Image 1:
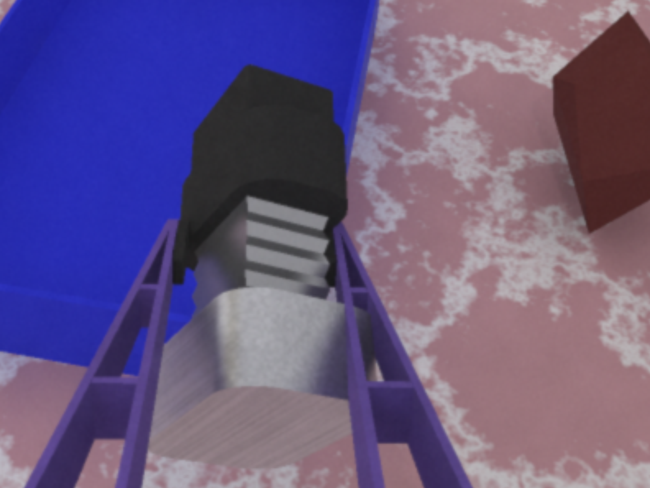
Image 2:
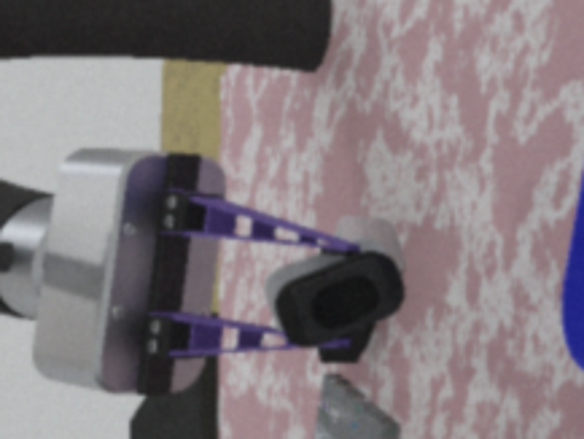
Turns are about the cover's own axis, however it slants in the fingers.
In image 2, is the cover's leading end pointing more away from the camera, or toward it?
toward
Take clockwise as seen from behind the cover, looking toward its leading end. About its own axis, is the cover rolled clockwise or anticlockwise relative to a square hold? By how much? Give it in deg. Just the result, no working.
26° clockwise
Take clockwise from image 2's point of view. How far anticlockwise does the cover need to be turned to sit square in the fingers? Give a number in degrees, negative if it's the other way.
-26
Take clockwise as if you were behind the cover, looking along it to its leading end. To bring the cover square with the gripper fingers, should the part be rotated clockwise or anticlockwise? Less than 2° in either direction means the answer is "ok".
anticlockwise
